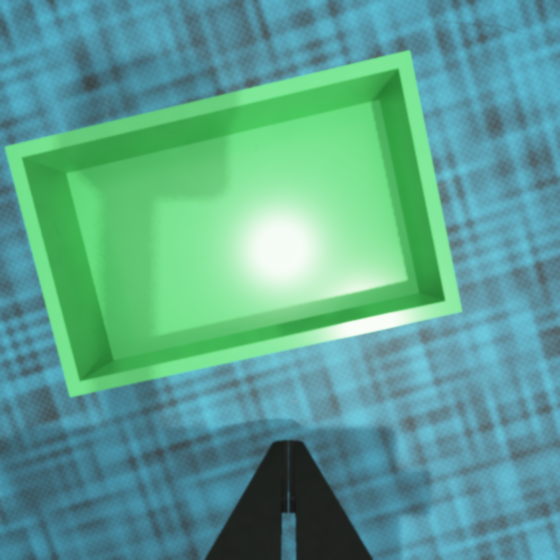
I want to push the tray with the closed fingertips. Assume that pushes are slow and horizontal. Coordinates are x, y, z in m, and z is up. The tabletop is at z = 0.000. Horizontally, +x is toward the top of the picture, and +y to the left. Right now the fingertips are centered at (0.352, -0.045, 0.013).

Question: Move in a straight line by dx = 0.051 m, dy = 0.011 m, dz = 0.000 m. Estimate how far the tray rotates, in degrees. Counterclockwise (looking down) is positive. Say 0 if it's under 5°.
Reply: 0
